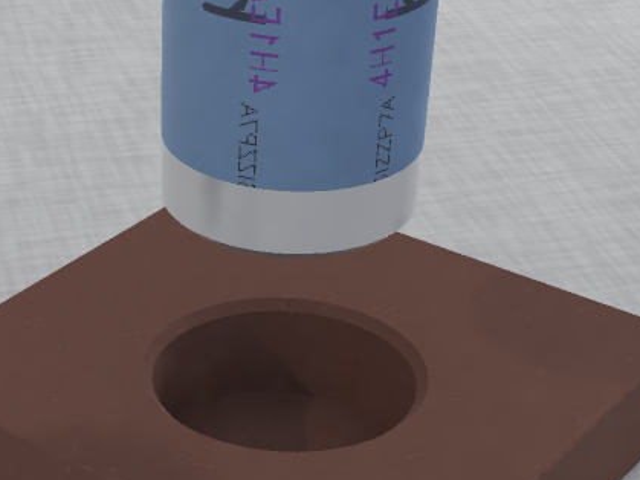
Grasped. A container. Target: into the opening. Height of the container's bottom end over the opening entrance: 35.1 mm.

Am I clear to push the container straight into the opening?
Yes. It's lined up and straight, so slide it straight in.
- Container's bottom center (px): [288, 202]
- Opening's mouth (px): [284, 369]
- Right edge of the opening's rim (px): [417, 376]
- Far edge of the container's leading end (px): [291, 151]
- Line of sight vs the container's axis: 63 deg
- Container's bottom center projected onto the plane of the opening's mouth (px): [278, 367]
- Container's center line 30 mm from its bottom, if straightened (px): [297, 43]
